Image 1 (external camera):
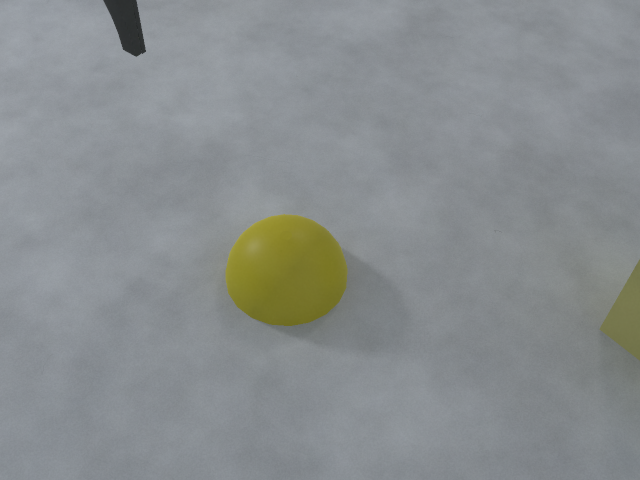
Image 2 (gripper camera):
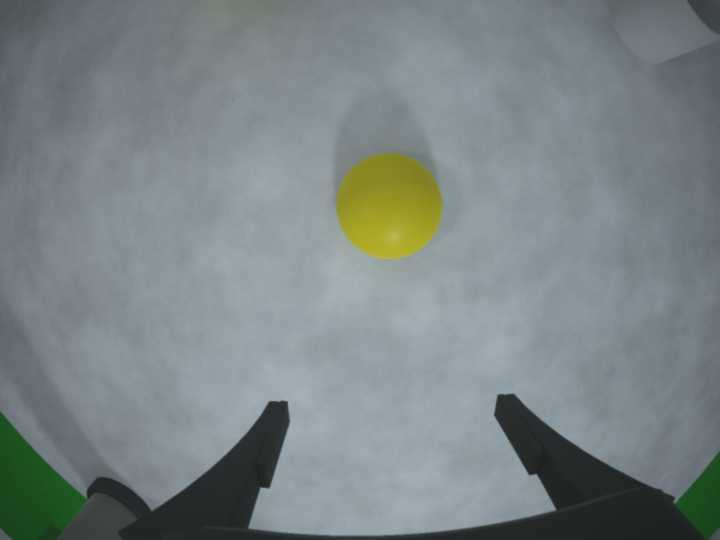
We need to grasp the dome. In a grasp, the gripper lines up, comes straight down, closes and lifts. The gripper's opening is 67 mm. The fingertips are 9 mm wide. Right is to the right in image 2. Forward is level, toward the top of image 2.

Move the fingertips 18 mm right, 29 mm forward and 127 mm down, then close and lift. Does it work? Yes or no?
No

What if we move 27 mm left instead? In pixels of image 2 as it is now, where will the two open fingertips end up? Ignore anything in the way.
(212, 404) and (416, 410)

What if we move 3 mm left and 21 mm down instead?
(290, 381) and (469, 378)

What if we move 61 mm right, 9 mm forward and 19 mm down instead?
(466, 360) and (610, 345)

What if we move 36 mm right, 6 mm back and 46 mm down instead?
(390, 367) and (529, 358)

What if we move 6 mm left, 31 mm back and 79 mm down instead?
(309, 380) and (430, 378)

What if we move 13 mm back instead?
(292, 443) and (488, 436)

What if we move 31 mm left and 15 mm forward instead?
(193, 365) and (404, 369)
